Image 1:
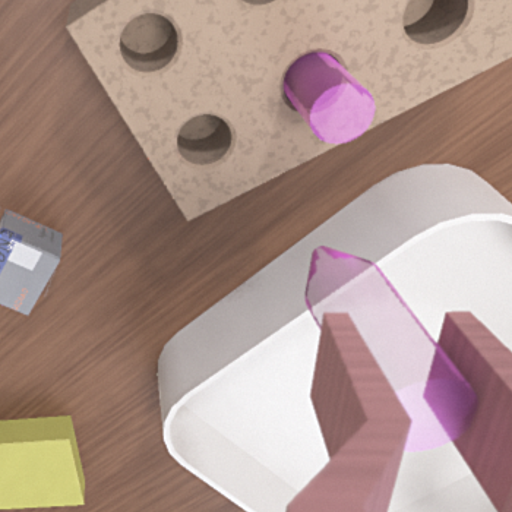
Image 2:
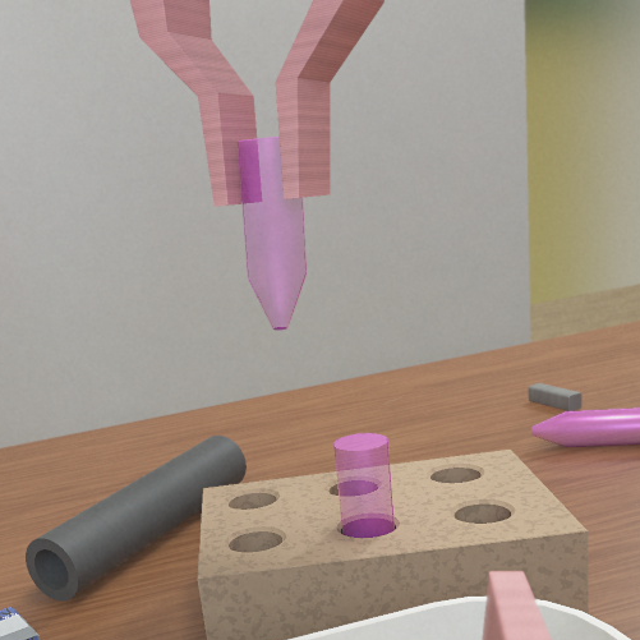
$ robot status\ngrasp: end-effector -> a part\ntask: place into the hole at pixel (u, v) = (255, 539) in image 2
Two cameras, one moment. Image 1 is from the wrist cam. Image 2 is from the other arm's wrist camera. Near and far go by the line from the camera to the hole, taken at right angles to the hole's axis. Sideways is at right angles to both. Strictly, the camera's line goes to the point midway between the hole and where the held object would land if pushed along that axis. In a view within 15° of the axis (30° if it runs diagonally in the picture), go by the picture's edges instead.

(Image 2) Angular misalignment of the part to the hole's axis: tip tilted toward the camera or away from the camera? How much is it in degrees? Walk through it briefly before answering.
If it were straight, the part would be seen about 79° from end-on
It's seen about 78° from end-on
Its rear end leans 79 - 78 = 1° toward the camera, so its tip points away from the camera
Answer: 1° away

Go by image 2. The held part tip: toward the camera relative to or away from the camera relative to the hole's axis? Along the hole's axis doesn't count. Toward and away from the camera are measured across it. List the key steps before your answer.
Image 2: tip at [280, 328], hole at [255, 539]
Image 1: tip at [321, 253], hole at [204, 141]
Let g be the gap along the axis, d the offset away from image 2's camera, and s the offset to the right in image 2
s ≈ 16.4 mm
In image 2 it looks 62.4 mm out along the axis: 0.92 g + 0.4 d - 0.01 s = 62.4
In image 1 it looks 35.4 mm out along the axis: 0.4 g - 0.9 d - 0.16 s = 35.4
Solving: g = 72.4 mm, d = -10.1 mm
Answer: Toward

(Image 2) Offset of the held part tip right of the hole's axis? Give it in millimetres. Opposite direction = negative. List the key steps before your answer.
Tip at [280, 328], hole at [255, 539]
Gap along the axis ≈ 72.4 mm
Pushed straight in, it lands at [305, 544]
Its miss has a component of 48.9 px right
Scale that way ≈ 2.97 px/mm
Offset = 48.9 / 2.97 = 16.5 mm
Answer: 16.5

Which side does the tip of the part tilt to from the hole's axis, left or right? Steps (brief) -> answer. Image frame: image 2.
Tip at [280, 328]
50 mm back along its center line: [269, 154]
If it were straight, that would be at [260, 155]
The difference has a component of 8.8 px right
At about 3.53 px/mm, that's 8.8 / 3.53 = 2.5 mm
Its rear end leans asin(2.5 / 50) = 3° that way, so its tip points left
Answer: Left
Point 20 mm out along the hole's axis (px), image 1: [212, 166]
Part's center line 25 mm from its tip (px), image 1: [360, 315]
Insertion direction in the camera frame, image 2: [0.14, 0.93, 0.35]
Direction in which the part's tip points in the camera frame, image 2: [0.09, 0.92, 0.37]
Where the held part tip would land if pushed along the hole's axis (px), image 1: [261, 140]
